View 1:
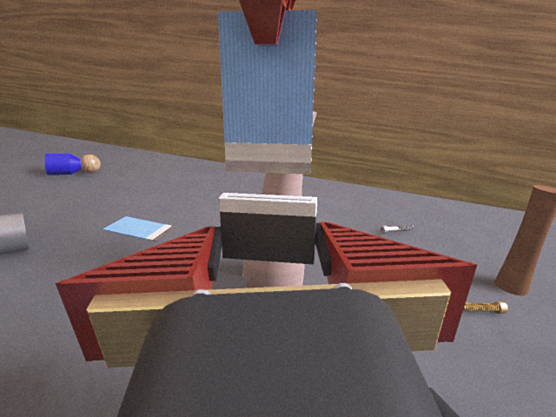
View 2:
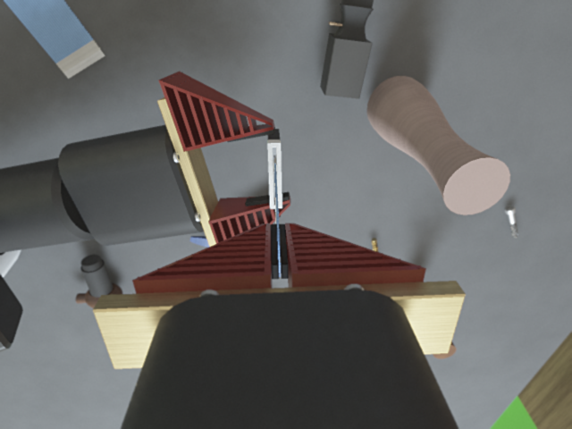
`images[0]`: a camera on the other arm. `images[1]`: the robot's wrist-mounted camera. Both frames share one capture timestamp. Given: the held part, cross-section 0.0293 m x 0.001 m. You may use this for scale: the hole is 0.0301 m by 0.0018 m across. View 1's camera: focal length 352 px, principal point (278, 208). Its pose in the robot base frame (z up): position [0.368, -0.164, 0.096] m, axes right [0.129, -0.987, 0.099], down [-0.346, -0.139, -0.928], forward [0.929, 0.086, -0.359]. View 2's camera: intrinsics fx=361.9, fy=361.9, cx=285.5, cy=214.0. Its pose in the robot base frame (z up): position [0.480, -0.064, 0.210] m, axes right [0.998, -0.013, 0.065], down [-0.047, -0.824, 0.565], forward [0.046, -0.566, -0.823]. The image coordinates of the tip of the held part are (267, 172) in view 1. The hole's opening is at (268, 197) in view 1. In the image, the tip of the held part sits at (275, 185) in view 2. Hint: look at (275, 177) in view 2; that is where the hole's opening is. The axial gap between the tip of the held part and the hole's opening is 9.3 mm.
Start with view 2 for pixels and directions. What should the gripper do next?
It's lined up and straight, so guide it straight in.
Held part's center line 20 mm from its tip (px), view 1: (267, 112)
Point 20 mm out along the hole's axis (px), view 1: (267, 141)
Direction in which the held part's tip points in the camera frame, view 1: [0.00, 0.93, 0.36]
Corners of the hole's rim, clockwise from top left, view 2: (272, 147), (276, 147), (277, 204), (274, 204)
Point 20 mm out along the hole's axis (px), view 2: (276, 195)
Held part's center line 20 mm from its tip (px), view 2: (276, 205)
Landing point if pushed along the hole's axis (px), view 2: (275, 177)
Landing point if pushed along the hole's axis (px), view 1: (268, 197)
